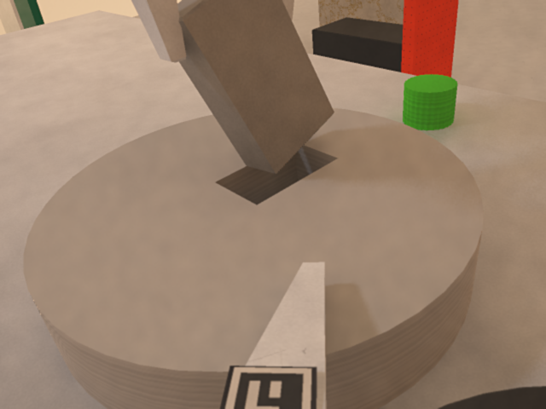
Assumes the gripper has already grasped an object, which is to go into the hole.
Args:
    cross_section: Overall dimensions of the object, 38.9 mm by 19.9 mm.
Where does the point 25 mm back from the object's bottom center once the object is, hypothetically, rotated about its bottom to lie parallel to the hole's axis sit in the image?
x=285, y=84

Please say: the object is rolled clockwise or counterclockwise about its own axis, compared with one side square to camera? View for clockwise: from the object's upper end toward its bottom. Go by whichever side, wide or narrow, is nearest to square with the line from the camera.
counterclockwise

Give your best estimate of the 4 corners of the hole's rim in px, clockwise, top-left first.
x=214, y=182, x=294, y=141, x=338, y=158, x=256, y=205

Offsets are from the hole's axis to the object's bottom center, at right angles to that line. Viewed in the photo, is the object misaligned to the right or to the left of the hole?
Right

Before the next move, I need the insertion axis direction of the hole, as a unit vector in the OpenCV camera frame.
[0.10, 0.83, 0.55]

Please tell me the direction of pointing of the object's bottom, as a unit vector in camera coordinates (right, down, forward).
[0.44, 0.69, 0.58]

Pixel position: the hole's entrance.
x=277, y=170

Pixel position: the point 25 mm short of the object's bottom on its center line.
x=264, y=92

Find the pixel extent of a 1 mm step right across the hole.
2.4

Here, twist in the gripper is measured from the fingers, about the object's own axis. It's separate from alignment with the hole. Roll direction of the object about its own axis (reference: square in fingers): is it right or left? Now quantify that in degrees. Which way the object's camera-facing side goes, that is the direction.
2 degrees left

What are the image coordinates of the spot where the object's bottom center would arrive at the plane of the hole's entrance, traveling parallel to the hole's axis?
x=292, y=156

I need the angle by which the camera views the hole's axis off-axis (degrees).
61

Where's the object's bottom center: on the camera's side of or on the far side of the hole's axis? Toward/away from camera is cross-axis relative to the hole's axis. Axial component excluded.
far side

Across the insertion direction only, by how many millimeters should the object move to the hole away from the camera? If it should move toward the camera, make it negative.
-11 mm

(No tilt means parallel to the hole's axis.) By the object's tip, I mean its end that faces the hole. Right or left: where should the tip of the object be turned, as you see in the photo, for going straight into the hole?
left

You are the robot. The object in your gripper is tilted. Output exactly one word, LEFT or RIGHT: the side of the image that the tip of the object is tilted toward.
RIGHT

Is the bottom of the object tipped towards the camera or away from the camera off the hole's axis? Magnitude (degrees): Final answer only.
6 degrees away

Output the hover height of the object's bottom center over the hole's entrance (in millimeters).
8

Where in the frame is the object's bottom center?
x=291, y=140

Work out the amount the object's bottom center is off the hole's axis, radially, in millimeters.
13
